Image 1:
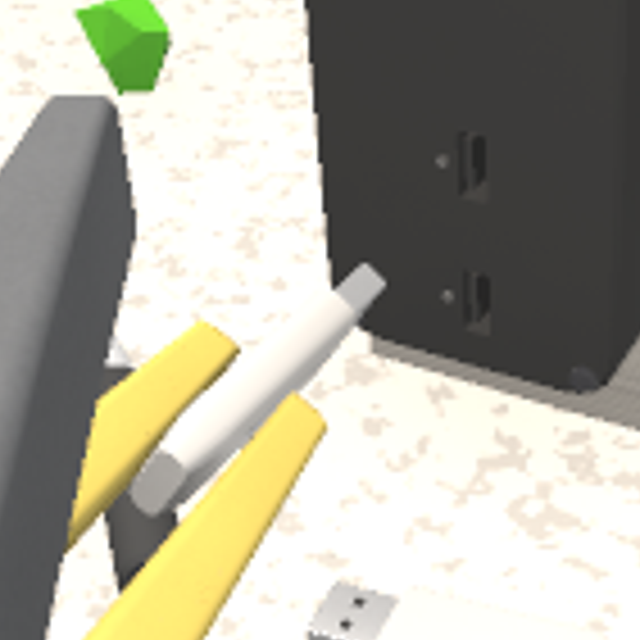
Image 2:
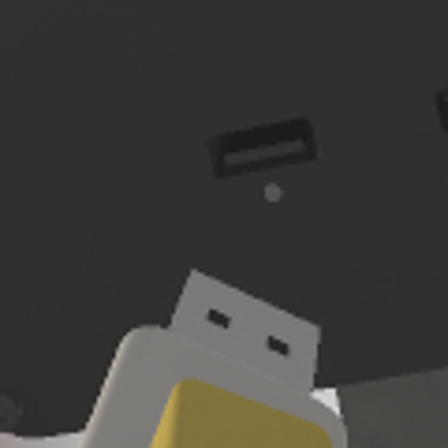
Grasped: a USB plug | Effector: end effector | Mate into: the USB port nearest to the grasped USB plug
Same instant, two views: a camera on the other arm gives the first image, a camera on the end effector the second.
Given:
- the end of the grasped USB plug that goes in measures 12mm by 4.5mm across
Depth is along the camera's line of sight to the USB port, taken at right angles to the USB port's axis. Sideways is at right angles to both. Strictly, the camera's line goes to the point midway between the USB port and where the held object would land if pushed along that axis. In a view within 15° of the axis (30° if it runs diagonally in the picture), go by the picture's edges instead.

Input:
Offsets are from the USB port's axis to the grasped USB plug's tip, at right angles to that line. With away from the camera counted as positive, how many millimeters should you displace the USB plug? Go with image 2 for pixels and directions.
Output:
1 mm
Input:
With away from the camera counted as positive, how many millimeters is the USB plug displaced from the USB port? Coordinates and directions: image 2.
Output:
-1 mm
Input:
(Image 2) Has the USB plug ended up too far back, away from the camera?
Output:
No
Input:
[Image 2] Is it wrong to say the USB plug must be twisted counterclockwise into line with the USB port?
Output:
No
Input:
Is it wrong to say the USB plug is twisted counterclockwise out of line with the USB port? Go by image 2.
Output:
Yes
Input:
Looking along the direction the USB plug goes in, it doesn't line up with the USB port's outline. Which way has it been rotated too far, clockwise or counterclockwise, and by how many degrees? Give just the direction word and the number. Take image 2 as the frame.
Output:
clockwise 34
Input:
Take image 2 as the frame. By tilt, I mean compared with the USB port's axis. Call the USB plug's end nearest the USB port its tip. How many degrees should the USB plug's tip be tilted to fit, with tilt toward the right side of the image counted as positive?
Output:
-5°
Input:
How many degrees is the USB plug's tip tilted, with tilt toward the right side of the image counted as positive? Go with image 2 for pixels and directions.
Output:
5°
